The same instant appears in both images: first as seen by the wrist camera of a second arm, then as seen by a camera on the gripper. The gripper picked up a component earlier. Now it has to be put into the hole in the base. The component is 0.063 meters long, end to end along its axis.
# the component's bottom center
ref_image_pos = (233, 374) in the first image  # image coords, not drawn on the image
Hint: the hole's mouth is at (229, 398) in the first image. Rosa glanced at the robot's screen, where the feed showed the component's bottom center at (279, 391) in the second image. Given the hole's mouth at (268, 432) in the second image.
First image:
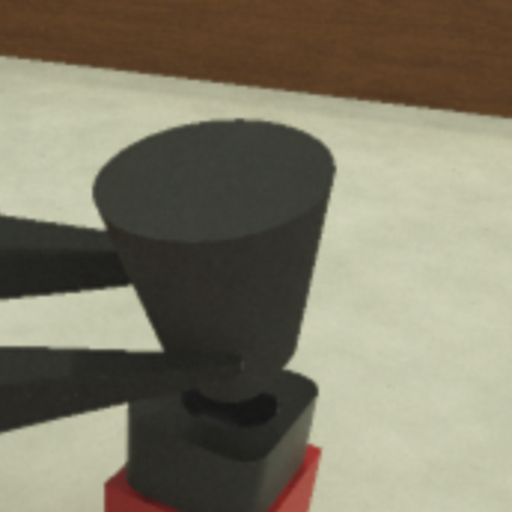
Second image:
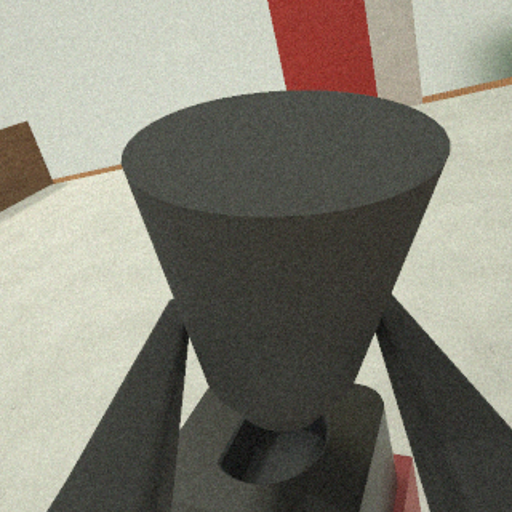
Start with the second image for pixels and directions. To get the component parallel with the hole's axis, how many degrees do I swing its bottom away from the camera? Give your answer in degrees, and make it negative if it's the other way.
-12

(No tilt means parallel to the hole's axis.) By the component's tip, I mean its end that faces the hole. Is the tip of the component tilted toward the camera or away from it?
away

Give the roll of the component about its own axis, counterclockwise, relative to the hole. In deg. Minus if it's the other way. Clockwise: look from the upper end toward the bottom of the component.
-1

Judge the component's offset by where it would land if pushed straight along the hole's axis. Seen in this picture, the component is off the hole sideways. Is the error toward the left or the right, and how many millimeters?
Toward the right, 5.3 mm

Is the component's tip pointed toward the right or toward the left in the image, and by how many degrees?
Toward the left, 10°

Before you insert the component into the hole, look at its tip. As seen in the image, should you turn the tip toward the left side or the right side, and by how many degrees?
The right side, 10 degrees

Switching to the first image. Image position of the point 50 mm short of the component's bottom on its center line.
(215, 223)

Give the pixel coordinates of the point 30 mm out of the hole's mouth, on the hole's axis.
(240, 308)

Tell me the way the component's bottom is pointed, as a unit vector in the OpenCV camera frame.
[0.19, 0.68, 0.70]

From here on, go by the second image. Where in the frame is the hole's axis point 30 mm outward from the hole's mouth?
(238, 333)

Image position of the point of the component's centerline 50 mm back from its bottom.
(280, 204)

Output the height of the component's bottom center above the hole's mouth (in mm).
12.1 mm

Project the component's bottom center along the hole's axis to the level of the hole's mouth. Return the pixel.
(290, 429)

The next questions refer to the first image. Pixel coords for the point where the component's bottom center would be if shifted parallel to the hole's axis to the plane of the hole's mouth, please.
(228, 408)

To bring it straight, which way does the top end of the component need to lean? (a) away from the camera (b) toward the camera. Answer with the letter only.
a

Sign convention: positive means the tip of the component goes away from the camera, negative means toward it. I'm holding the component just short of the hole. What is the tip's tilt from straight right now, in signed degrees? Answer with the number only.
12
